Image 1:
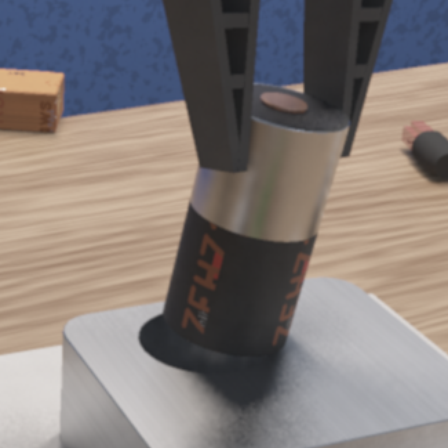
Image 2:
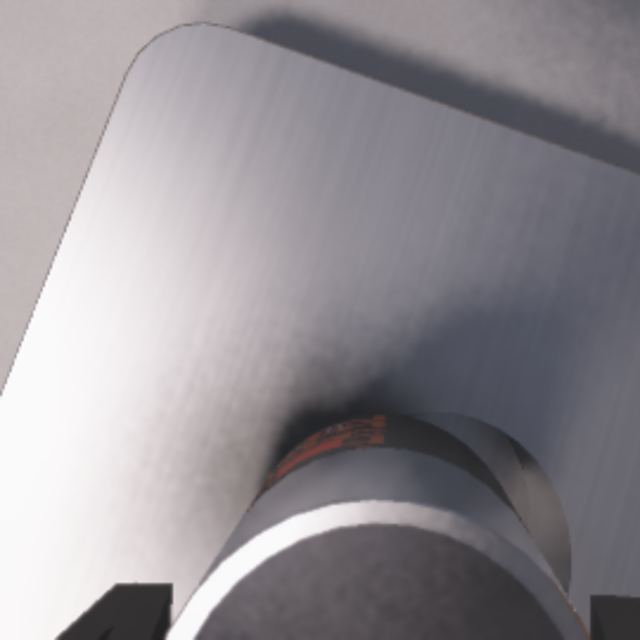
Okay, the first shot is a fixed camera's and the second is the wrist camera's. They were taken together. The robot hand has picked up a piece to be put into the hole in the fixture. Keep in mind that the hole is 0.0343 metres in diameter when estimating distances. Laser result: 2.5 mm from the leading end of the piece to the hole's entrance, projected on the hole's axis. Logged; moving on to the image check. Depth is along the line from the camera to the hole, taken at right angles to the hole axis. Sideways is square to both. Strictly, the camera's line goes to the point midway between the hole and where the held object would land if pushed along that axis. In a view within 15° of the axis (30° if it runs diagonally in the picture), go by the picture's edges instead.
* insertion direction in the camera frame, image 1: [-0.02, 0.89, 0.46]
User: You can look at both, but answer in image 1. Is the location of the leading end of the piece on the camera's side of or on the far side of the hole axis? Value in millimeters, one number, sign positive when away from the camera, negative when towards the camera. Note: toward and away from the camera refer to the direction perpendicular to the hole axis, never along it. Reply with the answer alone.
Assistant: 4.2
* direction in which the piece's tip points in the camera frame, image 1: [-0.17, 0.88, 0.44]
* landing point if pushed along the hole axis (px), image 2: (379, 556)
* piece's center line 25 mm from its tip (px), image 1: (247, 239)
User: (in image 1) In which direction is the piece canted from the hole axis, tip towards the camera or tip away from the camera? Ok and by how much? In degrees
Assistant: 2 degrees towards
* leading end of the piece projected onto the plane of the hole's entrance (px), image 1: (223, 333)
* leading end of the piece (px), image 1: (224, 325)
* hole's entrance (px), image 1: (203, 339)
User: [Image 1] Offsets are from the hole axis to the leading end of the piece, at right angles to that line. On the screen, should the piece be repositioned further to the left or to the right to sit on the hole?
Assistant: It should be repositioned further to the left.
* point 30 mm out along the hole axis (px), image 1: (212, 235)
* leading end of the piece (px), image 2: (381, 562)
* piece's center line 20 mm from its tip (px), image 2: (381, 606)
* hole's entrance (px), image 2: (432, 561)
